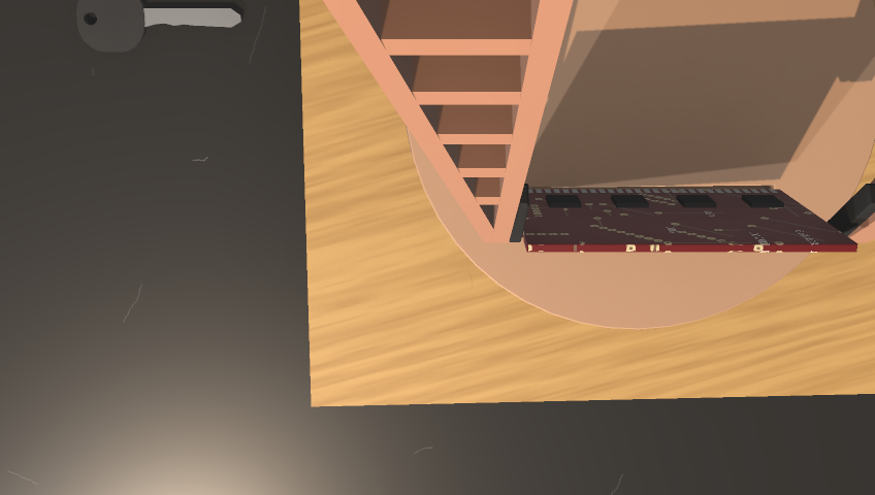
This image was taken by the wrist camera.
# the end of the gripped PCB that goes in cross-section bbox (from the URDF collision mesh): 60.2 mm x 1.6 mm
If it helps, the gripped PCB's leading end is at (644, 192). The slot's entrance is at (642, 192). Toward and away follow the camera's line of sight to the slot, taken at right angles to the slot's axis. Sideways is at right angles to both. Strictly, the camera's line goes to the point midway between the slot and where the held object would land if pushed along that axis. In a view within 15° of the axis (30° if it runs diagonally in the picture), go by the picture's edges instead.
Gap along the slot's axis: 1.9 mm
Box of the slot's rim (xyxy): [508, 185, 773, 199]
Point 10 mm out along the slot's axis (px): (654, 198)
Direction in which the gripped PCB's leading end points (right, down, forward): [0.00, -0.29, 0.96]
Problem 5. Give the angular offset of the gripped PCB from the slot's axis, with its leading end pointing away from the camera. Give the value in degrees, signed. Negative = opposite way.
0
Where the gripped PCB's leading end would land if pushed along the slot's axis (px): (642, 191)
